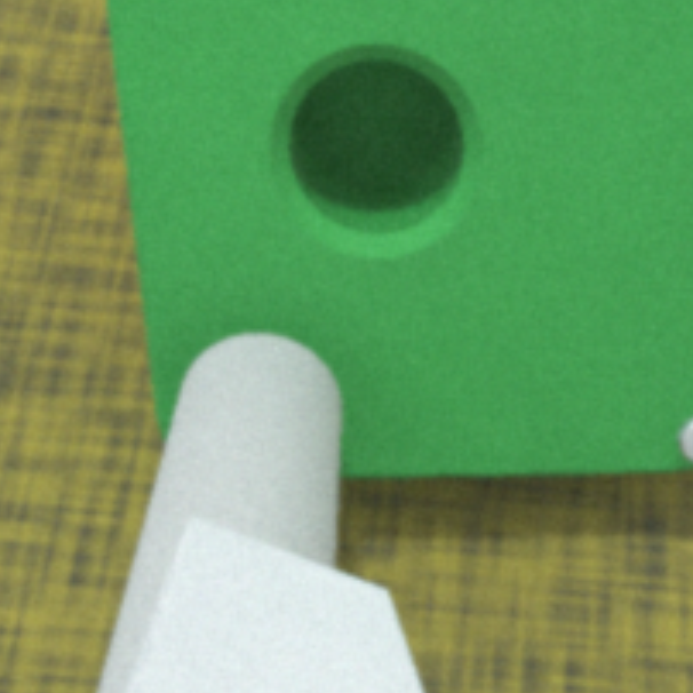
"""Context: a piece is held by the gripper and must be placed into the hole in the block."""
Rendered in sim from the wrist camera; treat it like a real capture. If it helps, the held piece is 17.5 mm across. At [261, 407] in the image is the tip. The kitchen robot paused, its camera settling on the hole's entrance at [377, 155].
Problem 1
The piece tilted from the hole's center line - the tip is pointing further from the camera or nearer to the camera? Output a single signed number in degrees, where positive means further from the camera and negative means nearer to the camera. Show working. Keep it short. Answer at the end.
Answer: Tip at [261, 407]
20 mm back along its center line: [246, 502]
If it were straight, that would be at [247, 500]
The difference has a component of 1.6 px further from the camera
At about 8.85 px/mm, that's 1.6 / 8.85 = 0.2 mm
Its tail end leans asin(0.2 / 20) = 1° that way, so its tip points nearer to the camera
Answer: -1

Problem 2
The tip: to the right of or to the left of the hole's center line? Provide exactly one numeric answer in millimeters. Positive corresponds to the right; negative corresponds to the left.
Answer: -10.0

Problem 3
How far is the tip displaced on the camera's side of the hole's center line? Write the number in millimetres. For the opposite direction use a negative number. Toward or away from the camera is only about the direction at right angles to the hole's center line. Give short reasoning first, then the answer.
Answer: Tip at [261, 407], hole at [377, 155]
Gap along the axis ≈ 5.1 mm
Pushed straight in, it lands at [264, 387]
Its miss has a component of 241.7 px further from the camera
Scale that way ≈ 8.76 px/mm
Offset = 241.7 / 8.76 = 27.6 mm
Answer: -27.6
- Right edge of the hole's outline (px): [464, 165]
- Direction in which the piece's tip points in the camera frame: [-0.06, -0.53, 0.85]
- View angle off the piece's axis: 28°
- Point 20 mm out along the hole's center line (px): [379, 219]
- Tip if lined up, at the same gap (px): [377, 170]
